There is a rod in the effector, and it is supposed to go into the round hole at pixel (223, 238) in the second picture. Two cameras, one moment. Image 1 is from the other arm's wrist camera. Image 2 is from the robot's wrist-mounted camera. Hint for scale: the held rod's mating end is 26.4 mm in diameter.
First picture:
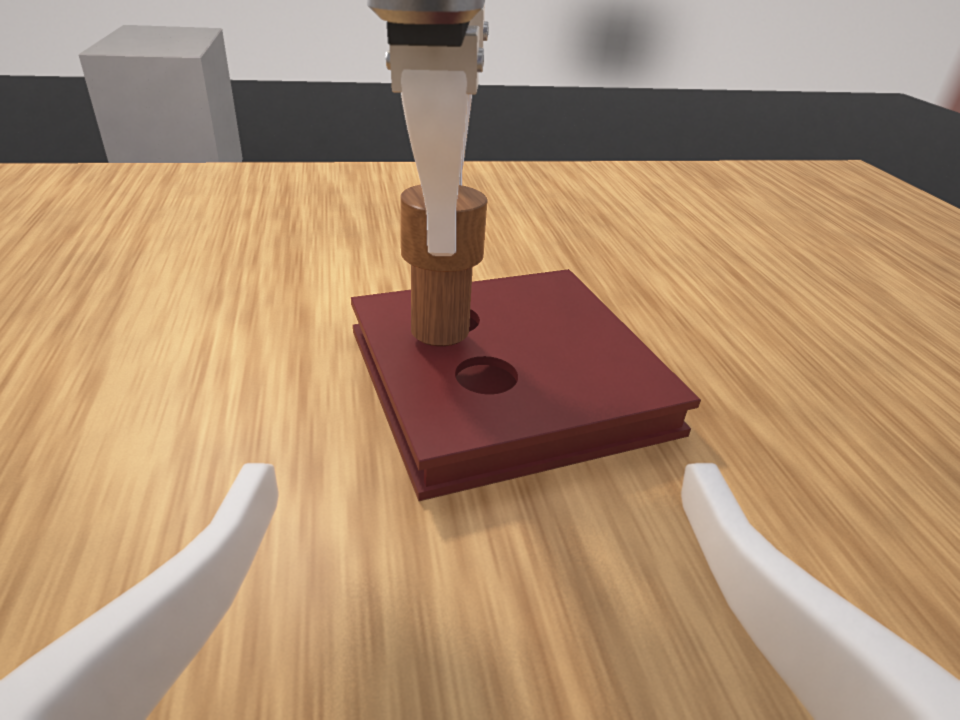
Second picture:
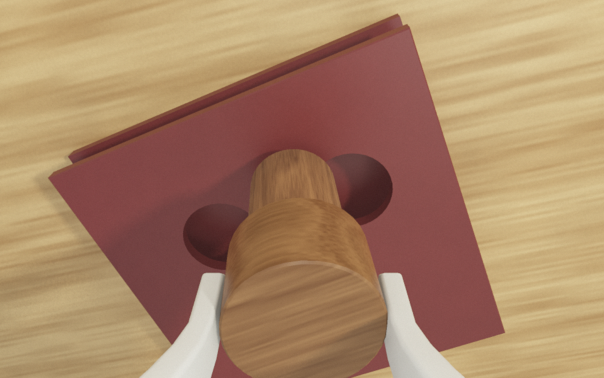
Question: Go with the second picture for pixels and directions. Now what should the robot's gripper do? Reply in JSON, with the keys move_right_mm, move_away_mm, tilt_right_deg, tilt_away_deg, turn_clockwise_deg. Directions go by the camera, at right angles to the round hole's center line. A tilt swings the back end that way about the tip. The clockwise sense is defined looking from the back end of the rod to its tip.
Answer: {"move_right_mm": -20.1, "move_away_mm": 26.0, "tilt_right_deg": -3, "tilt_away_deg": 1, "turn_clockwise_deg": 0}
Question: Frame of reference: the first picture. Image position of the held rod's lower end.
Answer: (439, 333)
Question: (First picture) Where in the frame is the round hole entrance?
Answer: (486, 374)
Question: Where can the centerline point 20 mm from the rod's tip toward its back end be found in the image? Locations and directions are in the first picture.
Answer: (441, 294)
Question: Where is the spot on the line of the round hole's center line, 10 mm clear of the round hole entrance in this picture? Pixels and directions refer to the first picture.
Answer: (488, 355)
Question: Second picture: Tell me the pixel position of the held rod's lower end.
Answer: (292, 185)
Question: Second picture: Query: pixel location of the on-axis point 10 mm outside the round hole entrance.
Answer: (218, 255)
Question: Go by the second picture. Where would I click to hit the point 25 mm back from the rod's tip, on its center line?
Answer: (296, 228)
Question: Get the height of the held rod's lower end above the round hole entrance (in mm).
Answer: 3.6 mm
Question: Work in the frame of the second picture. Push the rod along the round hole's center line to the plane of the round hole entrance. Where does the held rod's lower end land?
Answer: (292, 180)
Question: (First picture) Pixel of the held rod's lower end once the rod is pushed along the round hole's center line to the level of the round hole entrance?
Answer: (439, 339)
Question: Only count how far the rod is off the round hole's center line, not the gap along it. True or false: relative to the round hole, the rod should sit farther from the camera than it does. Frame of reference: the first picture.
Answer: False
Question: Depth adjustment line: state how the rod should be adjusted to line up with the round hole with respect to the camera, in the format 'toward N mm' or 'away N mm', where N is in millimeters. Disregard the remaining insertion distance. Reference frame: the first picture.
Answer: toward 24.7 mm
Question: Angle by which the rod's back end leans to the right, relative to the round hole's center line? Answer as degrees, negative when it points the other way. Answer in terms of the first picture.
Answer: 0
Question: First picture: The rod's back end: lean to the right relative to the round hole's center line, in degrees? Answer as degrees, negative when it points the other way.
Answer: 0
